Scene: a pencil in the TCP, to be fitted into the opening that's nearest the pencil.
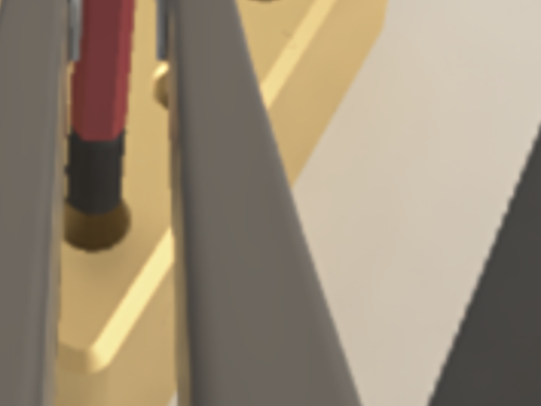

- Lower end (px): [92, 201]
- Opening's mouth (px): [92, 219]
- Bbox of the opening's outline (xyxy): [57, 190, 127, 249]
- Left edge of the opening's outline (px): [57, 220]
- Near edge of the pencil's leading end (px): [93, 215]
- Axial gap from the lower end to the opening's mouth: 1.8 mm
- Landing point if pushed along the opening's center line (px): [93, 210]
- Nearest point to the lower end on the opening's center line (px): [92, 210]
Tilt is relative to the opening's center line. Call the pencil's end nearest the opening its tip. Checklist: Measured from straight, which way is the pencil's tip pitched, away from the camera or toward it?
The tip is pitched 11° toward the camera.
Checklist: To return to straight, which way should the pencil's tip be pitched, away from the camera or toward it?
The tip should be pitched 11° away from the camera.
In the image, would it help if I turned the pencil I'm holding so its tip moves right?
Yes
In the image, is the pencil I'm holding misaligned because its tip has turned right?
No
